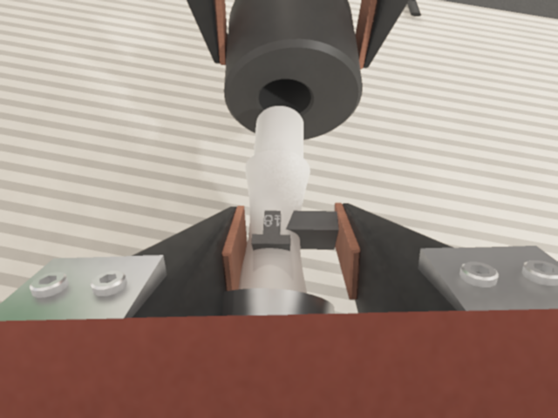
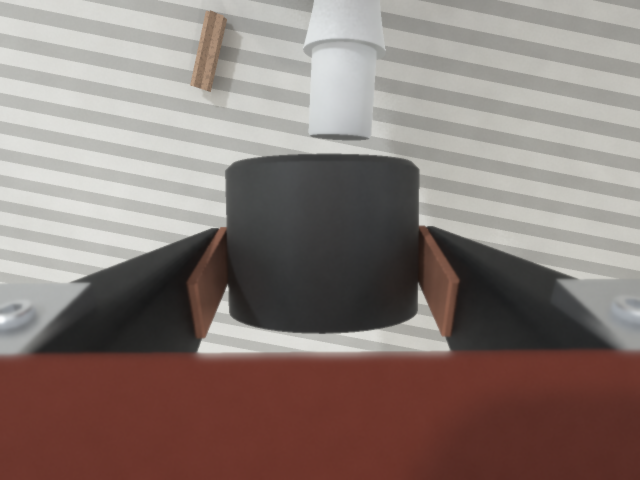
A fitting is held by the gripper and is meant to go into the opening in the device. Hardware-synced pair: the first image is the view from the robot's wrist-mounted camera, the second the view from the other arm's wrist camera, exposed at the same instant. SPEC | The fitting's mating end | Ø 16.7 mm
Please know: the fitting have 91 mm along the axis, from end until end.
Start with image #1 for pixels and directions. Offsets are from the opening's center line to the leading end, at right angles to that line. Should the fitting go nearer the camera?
Yes
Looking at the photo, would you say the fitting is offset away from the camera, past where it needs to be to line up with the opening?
Yes
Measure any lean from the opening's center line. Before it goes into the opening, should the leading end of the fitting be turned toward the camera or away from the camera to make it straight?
toward
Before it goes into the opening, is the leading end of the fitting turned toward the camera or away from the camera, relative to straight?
away
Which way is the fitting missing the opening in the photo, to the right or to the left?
It's missing it to the left.
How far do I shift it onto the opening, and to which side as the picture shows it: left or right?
1.9 mm to the right
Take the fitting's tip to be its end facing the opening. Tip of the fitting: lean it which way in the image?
Left
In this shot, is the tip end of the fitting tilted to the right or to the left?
It's tilted to the right.
